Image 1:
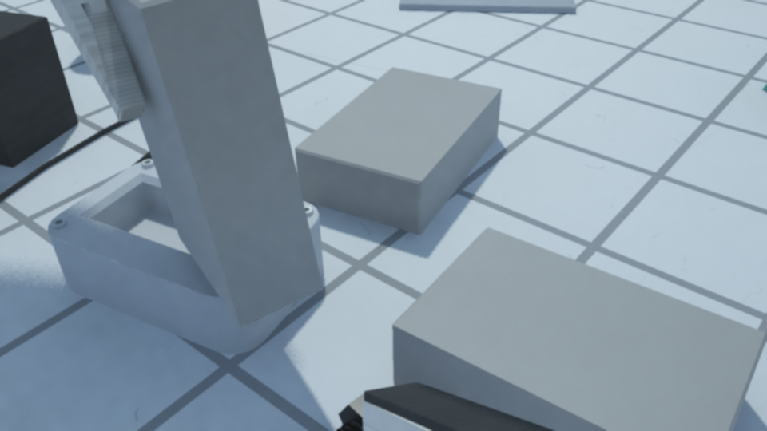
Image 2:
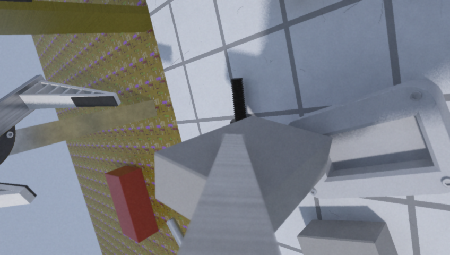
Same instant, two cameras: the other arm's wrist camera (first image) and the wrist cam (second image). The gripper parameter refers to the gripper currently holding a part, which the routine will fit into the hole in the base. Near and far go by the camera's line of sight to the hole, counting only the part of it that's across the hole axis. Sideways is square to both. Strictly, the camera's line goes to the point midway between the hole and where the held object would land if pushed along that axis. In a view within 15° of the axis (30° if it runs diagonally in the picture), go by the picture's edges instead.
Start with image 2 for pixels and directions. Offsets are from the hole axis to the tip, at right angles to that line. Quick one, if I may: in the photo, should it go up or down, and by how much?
Down, 28.0 mm
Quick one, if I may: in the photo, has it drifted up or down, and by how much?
Up, 28.0 mm
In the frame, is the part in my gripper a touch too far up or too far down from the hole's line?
up
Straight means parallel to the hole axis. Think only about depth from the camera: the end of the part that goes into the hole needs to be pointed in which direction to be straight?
Toward the camera
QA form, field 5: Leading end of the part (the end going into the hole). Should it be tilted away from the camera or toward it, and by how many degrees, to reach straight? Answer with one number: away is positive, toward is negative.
-7°
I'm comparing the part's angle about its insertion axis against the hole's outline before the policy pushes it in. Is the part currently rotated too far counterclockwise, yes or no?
No.
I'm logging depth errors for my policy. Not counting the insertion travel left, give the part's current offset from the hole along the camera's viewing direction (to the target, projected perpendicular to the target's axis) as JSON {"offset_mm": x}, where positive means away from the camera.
{"offset_mm": 31.0}
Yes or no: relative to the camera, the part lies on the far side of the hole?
Yes
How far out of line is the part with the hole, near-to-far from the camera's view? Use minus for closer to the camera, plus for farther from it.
+31.0 mm
